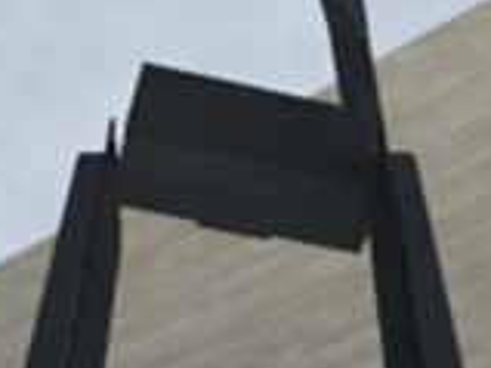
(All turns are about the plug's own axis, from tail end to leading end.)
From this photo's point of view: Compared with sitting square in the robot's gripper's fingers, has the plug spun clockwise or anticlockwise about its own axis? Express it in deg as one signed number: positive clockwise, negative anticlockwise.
+15
